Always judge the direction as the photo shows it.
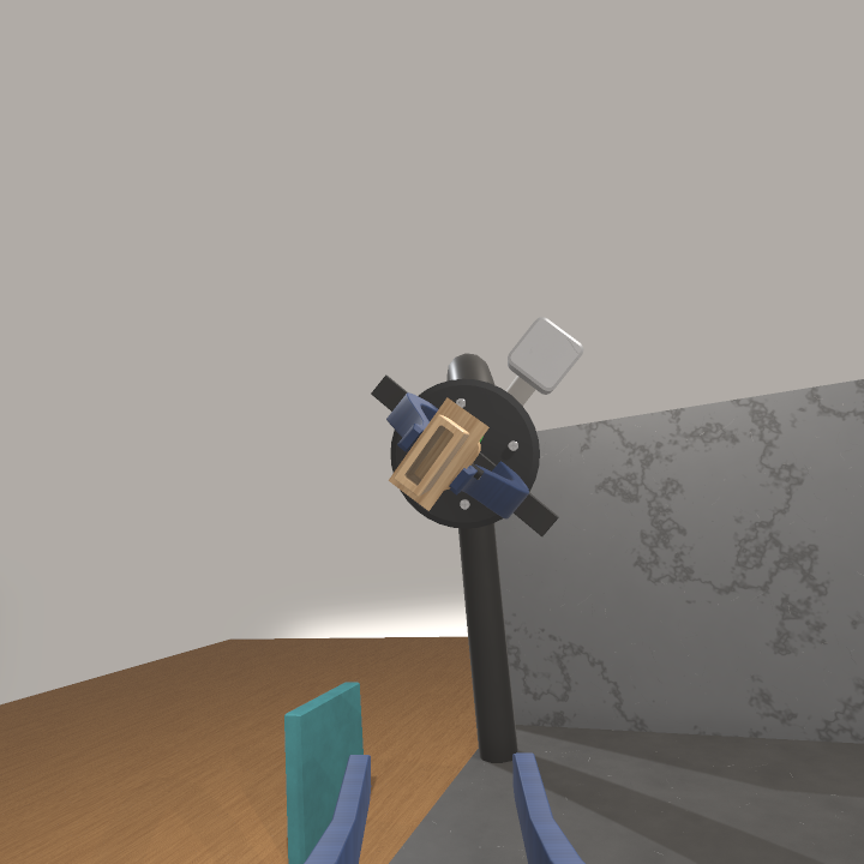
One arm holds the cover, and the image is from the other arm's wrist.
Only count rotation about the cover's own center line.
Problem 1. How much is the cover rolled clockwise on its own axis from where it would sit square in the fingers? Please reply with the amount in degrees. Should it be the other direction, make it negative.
-4
